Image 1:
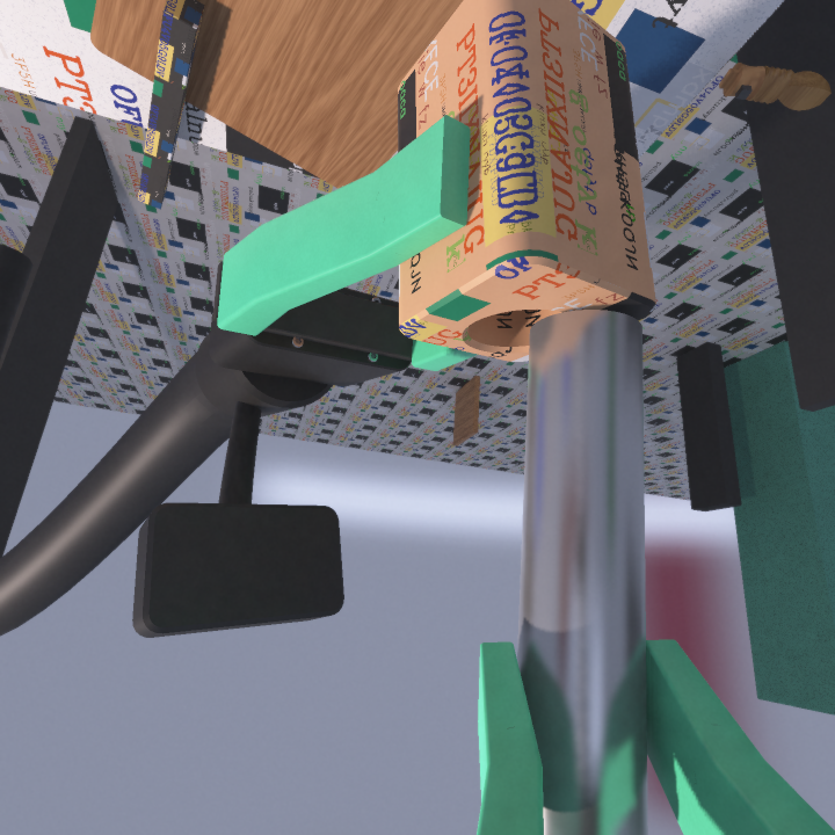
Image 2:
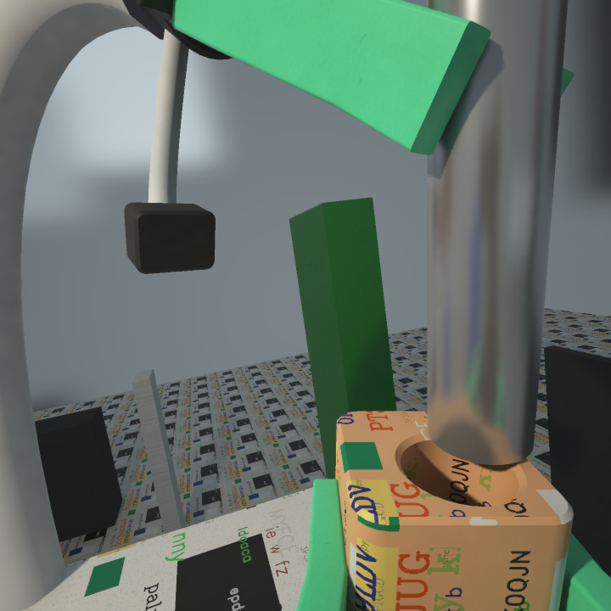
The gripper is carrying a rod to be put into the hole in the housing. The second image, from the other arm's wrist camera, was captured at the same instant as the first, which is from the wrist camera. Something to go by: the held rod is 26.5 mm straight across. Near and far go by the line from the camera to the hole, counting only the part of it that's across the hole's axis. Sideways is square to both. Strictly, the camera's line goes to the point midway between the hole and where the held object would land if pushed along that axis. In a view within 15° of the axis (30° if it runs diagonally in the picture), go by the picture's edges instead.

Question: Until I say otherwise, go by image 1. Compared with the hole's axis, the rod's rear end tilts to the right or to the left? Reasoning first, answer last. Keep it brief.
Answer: Leading end at (584, 332)
50 mm back along its center line: (581, 539)
If it were straight, that would be at (602, 540)
The difference has a component of 21.6 px to the left
At about 4.63 px/mm, that's 21.6 / 4.63 = 4.7 mm
Its rear end leans asin(4.7 / 50) = 5° that way, so its leading end points to the right
Answer: Left
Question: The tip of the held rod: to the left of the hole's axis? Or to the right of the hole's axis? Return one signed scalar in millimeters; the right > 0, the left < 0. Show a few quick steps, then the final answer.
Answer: Leading end at (584, 332), hole at (520, 333)
Gap along the axis ≈ 1.4 mm
Pushed straight in, it lands at (583, 326)
Its miss has a component of 63.6 px to the right
Scale that way ≈ 4.12 px/mm
Offset = 63.6 / 4.12 = 15.4 mm
Answer: 15.4
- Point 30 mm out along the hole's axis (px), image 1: (527, 450)
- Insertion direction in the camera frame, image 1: [-0.01, -0.98, 0.22]
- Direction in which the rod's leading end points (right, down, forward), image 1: [0.08, -0.97, 0.22]
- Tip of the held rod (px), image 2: (477, 433)
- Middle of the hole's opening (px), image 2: (457, 463)
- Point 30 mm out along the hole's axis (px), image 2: (467, 346)
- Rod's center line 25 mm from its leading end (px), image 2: (480, 348)
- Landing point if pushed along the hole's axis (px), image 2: (477, 438)
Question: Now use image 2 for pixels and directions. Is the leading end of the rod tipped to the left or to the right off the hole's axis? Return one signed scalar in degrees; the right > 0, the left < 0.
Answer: 3
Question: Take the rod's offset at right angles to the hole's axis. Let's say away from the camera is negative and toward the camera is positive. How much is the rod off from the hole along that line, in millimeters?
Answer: -14.9 mm
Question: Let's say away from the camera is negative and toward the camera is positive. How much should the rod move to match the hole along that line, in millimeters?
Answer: +14.9 mm
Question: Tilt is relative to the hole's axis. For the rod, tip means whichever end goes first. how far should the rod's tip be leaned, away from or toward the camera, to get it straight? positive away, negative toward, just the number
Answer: -5°
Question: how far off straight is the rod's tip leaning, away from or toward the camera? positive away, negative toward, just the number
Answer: +5°
